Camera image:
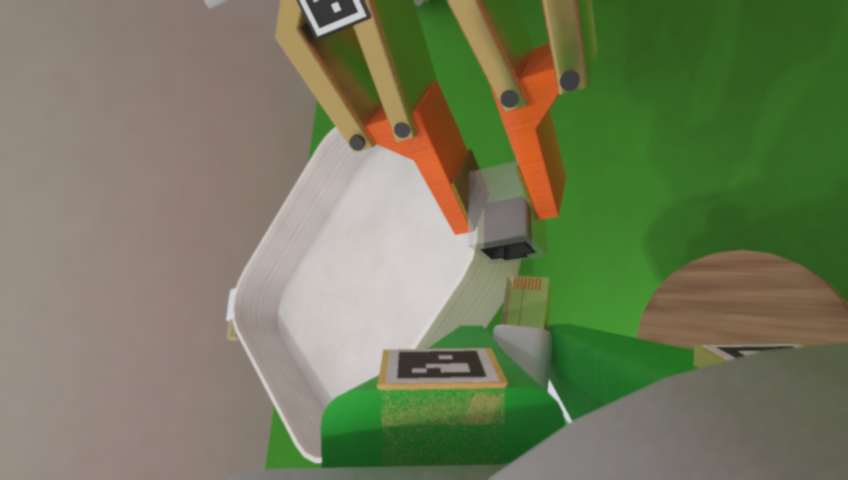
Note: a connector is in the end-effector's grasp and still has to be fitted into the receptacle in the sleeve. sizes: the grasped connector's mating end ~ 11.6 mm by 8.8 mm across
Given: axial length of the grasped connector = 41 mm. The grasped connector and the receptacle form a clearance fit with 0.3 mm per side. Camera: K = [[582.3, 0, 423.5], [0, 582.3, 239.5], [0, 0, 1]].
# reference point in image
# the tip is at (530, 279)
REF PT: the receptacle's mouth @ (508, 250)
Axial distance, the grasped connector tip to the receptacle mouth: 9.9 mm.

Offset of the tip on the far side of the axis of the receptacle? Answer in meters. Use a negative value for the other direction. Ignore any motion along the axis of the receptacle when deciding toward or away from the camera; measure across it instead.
-0.0027
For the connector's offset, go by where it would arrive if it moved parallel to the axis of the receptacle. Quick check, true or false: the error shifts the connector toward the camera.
True
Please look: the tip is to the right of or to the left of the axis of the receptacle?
right
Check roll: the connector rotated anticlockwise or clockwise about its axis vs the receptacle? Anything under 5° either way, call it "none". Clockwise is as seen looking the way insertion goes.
clockwise
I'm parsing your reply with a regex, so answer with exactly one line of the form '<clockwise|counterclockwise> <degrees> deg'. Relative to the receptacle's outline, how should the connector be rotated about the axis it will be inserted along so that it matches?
counterclockwise 11 deg
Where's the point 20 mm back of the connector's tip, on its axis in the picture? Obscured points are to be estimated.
(521, 349)
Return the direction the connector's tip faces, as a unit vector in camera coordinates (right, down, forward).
[0.18, -0.92, 0.35]
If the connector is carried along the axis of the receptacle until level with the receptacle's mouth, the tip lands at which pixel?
(528, 246)
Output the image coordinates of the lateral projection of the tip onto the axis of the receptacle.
(508, 283)
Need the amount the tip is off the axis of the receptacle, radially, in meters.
0.0065 m
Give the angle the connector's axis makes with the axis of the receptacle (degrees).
8°
